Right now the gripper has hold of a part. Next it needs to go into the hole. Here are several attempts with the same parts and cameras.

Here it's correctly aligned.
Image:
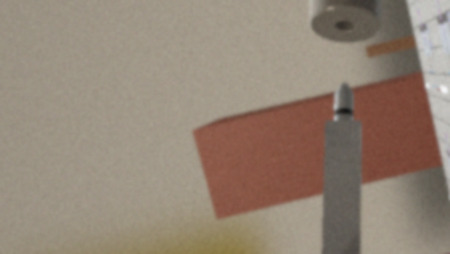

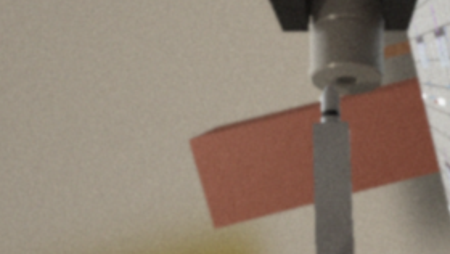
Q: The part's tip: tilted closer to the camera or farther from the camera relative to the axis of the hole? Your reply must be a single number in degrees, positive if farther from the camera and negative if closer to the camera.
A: 1

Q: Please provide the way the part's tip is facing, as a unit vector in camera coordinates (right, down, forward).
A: [-0.06, -0.94, 0.32]

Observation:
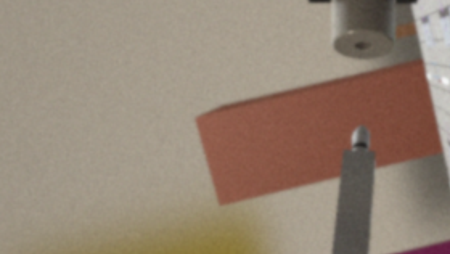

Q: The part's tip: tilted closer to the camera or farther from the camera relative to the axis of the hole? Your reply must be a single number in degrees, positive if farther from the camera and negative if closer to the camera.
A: 21

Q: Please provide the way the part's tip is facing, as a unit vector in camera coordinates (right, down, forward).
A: [0.04, -0.79, 0.61]

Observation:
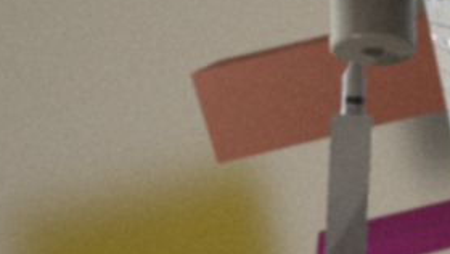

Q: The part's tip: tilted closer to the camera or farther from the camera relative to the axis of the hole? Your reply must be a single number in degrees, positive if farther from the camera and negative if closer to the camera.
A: -17

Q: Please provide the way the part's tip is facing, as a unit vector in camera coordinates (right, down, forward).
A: [0.05, -1.00, -0.07]

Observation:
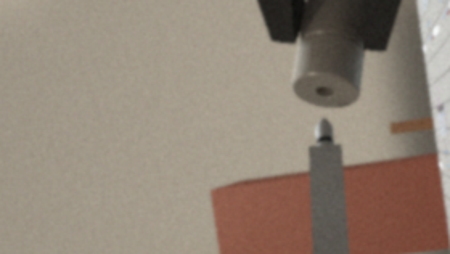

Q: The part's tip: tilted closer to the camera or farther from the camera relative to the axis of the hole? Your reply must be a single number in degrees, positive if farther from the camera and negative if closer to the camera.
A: 12

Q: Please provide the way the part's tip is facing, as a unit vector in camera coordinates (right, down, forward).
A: [-0.11, -0.82, 0.56]

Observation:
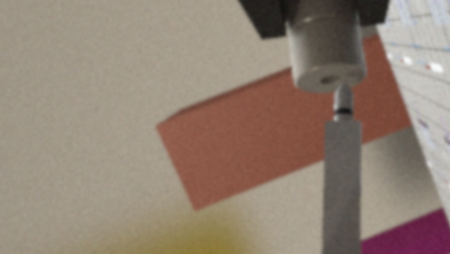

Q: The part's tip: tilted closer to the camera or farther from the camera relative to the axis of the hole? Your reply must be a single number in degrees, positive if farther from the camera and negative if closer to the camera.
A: 3

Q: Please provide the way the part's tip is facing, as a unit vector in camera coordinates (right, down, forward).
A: [-0.01, -0.95, 0.31]

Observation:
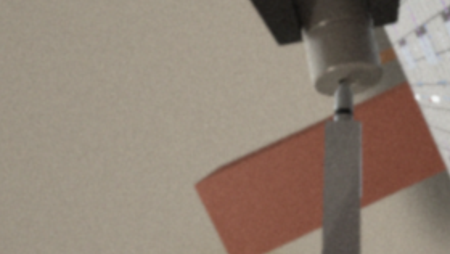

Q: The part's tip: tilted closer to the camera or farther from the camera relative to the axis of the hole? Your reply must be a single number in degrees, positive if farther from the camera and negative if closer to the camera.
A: -1

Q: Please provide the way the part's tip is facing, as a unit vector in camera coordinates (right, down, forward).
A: [-0.01, -0.95, 0.31]

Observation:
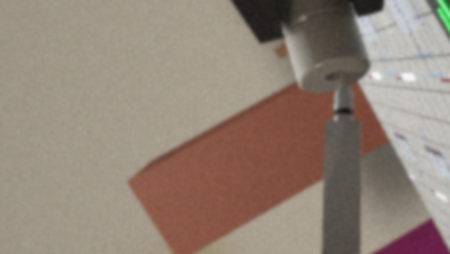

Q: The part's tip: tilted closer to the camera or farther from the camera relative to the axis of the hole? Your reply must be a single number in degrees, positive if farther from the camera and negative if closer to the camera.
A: 3

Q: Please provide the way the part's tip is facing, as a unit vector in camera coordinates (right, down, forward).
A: [-0.01, -0.95, 0.31]
